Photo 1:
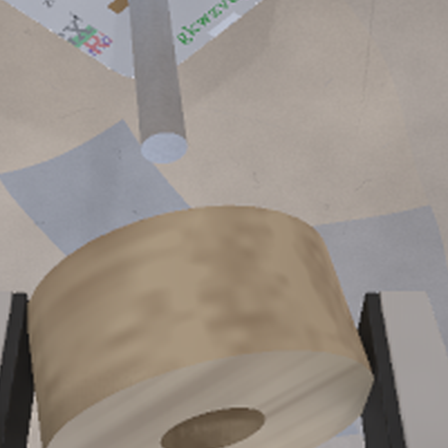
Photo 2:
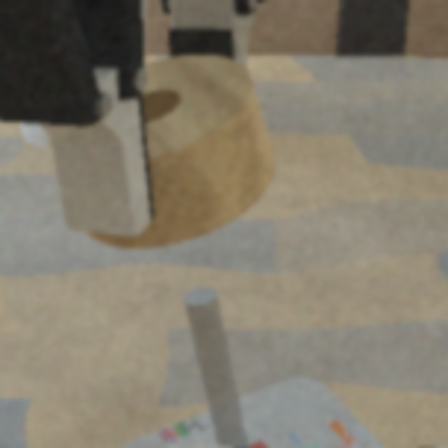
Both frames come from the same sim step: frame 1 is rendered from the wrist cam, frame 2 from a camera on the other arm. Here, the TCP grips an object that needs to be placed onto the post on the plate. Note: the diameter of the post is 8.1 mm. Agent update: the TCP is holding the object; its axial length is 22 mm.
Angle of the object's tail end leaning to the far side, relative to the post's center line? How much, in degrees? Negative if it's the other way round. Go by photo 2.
-4
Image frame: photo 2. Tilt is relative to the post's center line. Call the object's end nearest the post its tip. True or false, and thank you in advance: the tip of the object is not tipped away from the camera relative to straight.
False
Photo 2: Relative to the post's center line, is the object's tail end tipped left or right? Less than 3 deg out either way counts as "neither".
Left
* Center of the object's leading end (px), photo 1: (180, 293)
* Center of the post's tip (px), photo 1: (164, 148)
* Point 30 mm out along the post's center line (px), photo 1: (180, 296)
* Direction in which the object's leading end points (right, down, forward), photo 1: [-0.22, -0.76, 0.62]
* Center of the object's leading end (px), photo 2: (176, 188)
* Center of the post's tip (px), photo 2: (200, 295)
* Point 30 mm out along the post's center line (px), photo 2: (176, 185)
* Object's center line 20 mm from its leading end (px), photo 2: (151, 113)
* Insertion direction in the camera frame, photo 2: [0.12, 0.87, 0.48]
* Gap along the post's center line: 29.4 mm
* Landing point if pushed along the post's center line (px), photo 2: (199, 296)
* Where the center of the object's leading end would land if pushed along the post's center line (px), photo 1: (164, 149)
